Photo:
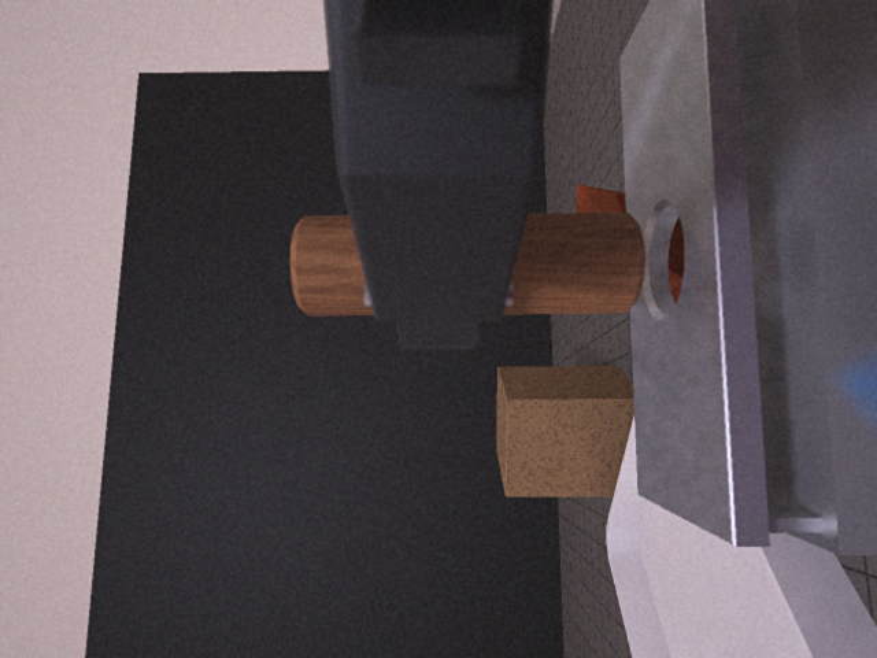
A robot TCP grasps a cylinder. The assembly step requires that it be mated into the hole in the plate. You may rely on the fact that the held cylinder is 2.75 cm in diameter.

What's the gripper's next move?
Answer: It's lined up and straight, so guide it straight in.
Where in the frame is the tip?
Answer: (631, 263)
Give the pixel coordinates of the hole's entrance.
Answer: (660, 261)
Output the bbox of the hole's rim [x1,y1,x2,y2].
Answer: [643, 206, 681, 314]
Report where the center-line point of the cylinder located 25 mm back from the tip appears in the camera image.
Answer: (539, 264)
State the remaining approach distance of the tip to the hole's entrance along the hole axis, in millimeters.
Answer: 8.1 mm
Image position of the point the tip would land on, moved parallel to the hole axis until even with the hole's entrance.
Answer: (660, 262)
